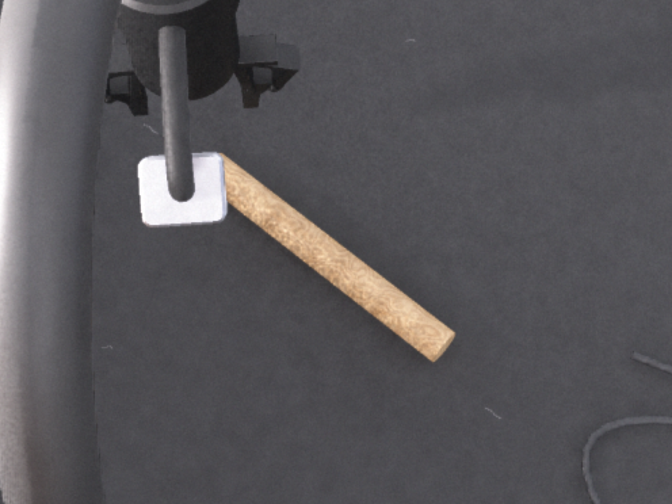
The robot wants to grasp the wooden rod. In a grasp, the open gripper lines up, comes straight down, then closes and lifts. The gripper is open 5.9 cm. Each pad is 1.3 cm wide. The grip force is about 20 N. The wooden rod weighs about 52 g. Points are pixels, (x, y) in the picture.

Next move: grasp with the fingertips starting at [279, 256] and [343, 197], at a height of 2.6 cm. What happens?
The fingers miss it, and close on air.
